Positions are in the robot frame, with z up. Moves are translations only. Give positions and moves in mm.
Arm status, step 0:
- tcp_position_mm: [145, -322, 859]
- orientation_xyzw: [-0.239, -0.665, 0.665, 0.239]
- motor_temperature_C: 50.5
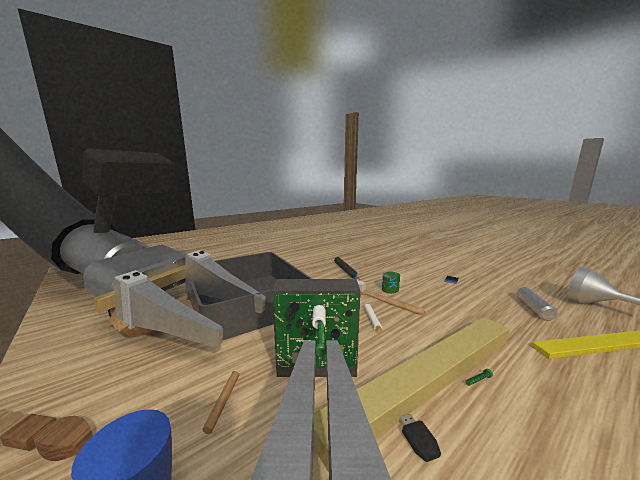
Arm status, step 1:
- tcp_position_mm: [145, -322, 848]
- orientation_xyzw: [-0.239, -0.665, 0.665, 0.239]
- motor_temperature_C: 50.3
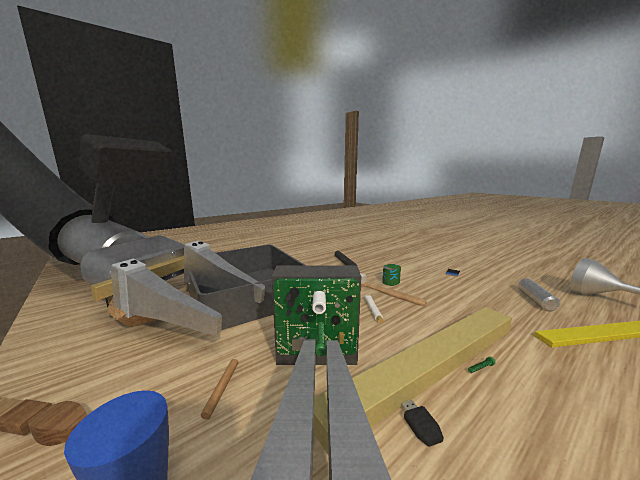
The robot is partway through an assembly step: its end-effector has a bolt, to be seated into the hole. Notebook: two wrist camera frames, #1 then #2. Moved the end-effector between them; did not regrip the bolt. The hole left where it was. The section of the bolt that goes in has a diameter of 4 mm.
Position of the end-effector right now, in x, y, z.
[145, -322, 848]
